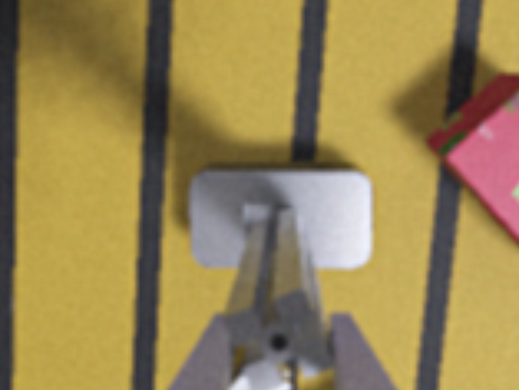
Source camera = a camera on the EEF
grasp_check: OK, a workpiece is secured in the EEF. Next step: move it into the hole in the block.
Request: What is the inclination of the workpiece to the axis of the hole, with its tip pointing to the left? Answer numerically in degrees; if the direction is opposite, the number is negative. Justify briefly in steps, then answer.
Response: Tip at [282, 235]
50 mm back along its center line: [281, 267]
If it were straight, that would be at [282, 284]
The difference has a component of 0.7 px to the left
At about 3.9 px/mm, that's 0.7 / 3.9 = 0.2 mm
Its tail end leans asin(0.2 / 50) = 0° that way
Answer: 0
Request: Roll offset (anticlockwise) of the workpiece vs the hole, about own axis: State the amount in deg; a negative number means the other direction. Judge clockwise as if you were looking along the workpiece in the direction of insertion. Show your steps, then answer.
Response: Across its tip, its midline runs from [261, 244] to [304, 227]
Matched to the hole, that would run from [259, 235] to [305, 235]
So it's rolled about 21° anticlockwise
Answer: 21
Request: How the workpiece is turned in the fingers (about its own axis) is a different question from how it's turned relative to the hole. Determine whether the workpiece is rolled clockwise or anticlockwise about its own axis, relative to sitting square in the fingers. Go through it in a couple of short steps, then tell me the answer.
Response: Across its tip, its midline runs from [261, 244] to [304, 227]
Square in the fingers, that would run from [259, 235] to [305, 235]
So it's rolled about 21° anticlockwise
Answer: anticlockwise
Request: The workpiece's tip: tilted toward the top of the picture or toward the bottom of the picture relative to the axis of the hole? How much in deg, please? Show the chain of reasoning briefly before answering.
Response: Tip at [282, 235]
50 mm back along its center line: [281, 267]
If it were straight, that would be at [282, 284]
The difference has a component of 17.1 px toward the top of the picture
At about 3.76 px/mm, that's 17.1 / 3.76 = 4.5 mm
Its tail end leans asin(4.5 / 50) = 5° that way, so its tip points toward the bottom of the picture
Answer: 5 deg down
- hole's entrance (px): [268, 227]
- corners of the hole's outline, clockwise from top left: [245, 204], [292, 204], [292, 250], [245, 250]
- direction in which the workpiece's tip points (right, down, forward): [0.01, -0.07, 1.00]
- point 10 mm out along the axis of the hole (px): [268, 234]
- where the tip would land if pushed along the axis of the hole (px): [282, 229]
